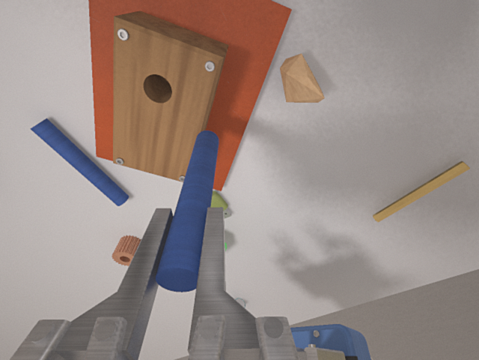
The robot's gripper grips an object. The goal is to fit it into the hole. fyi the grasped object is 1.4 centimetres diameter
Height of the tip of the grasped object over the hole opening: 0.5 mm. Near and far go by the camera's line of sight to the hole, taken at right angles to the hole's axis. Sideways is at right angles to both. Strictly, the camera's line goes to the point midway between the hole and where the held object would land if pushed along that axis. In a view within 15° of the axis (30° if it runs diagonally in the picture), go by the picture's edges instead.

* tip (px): x=207, y=140
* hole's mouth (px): x=157, y=89
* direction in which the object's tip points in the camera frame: [-0.01, -0.61, 0.79]
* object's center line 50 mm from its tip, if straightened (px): x=191, y=196
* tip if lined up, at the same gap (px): x=157, y=89
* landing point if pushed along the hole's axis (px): x=207, y=140
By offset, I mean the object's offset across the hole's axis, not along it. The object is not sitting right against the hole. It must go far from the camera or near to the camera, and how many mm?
Near to the camera, by 12.6 mm.
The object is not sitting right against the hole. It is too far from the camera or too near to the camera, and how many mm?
Too far from the camera, by 12.6 mm.
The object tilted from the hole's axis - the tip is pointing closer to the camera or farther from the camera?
farther
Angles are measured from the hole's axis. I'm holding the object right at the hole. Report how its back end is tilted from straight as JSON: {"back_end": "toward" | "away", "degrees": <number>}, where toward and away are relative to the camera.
{"back_end": "toward", "degrees": 2}
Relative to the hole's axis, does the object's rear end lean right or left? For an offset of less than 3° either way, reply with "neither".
neither
